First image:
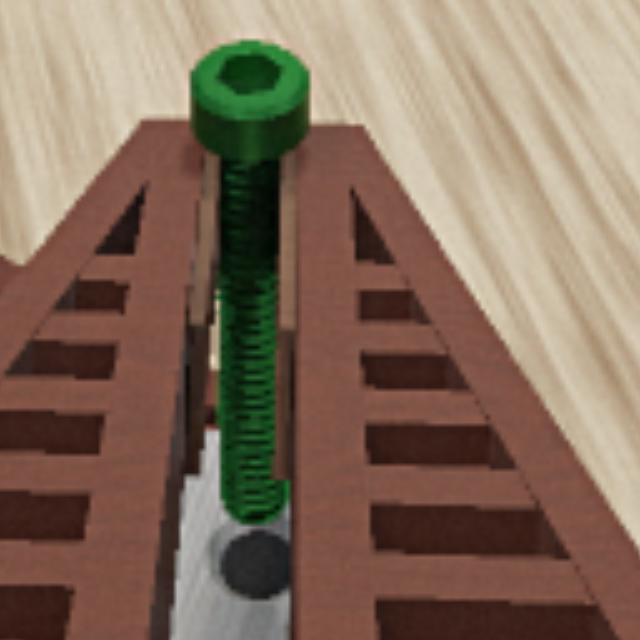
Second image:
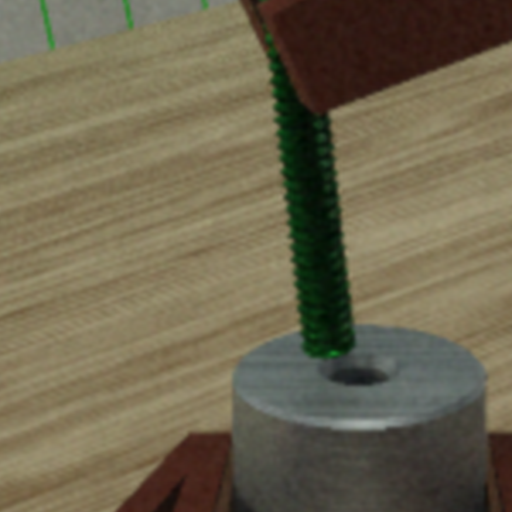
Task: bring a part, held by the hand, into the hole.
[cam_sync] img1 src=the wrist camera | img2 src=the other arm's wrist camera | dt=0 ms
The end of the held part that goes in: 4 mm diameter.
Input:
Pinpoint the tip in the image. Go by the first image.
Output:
(254, 500)
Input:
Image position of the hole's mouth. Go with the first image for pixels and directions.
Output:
(258, 556)
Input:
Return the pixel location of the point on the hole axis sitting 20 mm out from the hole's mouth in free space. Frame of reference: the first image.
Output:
(260, 323)
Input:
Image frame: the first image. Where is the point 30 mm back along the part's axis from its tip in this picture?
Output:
(249, 82)
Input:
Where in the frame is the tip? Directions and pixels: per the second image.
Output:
(329, 348)
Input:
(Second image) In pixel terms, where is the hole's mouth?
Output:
(359, 369)
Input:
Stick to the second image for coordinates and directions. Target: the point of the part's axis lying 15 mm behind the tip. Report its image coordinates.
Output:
(305, 145)
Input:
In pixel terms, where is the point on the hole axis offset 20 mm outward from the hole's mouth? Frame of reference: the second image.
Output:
(358, 94)
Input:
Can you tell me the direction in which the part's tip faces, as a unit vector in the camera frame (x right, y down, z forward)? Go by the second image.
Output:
[0.10, 0.96, 0.26]
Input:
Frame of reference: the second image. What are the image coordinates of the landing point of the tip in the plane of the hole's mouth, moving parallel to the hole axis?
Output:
(329, 374)
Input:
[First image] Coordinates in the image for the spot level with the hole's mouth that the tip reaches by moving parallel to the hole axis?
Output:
(254, 521)
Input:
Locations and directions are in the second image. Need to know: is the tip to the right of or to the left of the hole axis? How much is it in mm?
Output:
Left, 2.1 mm
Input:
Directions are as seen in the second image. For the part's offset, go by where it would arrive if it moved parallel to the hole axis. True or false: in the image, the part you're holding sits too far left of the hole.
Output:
True
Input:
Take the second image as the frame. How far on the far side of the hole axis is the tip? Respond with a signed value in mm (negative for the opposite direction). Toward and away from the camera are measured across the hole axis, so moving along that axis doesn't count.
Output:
-0.9
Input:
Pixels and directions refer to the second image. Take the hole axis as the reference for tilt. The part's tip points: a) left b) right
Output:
b
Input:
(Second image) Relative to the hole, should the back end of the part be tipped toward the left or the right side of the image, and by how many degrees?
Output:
Toward the right side, 6 degrees
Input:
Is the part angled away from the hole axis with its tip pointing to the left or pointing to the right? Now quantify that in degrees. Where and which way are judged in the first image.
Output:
Right, 1 degree
